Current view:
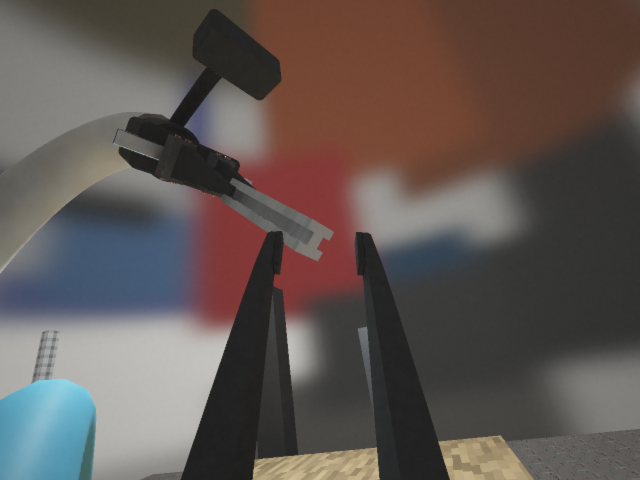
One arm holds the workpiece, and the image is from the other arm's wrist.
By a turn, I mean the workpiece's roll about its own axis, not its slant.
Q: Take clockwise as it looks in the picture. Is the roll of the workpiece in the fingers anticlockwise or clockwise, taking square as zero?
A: Clockwise
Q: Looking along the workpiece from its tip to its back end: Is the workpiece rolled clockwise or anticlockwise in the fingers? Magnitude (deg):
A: 8° clockwise
